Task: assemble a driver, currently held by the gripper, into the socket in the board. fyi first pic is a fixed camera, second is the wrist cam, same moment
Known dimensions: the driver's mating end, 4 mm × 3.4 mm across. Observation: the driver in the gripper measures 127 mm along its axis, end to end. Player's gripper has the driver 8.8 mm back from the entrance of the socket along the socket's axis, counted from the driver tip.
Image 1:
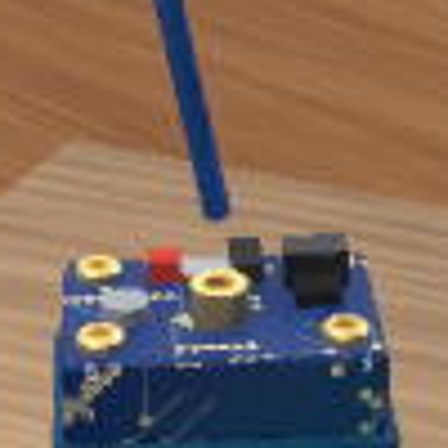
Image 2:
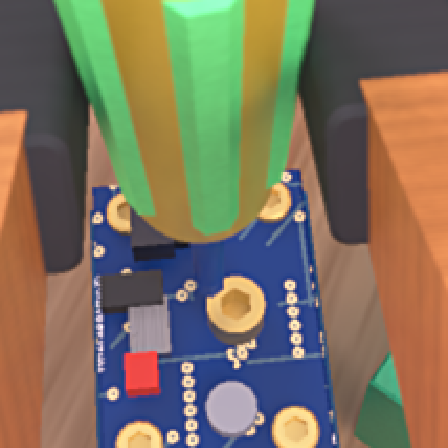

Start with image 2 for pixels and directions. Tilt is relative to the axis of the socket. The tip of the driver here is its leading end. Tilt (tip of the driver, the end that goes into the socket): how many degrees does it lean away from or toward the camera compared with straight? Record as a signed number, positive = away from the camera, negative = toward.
11°

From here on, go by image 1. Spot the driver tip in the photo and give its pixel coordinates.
[218, 216]

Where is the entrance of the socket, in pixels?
[219, 282]

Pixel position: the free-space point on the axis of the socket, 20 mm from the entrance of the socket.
[217, 153]

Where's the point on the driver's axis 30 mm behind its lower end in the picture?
[173, 23]

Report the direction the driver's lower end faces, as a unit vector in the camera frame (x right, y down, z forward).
[0.20, 0.90, 0.38]

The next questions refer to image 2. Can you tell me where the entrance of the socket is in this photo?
[235, 304]

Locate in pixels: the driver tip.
[210, 283]

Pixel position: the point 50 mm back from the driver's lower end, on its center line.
[203, 203]

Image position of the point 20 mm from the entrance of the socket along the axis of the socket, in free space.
[234, 251]

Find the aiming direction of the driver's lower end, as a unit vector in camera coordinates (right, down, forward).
[-0.01, 0.37, 0.93]

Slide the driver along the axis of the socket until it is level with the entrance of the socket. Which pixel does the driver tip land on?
[212, 305]

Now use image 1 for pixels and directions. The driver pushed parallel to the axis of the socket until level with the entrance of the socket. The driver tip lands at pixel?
[218, 272]

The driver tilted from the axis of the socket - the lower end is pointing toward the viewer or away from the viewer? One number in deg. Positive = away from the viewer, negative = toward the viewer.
0
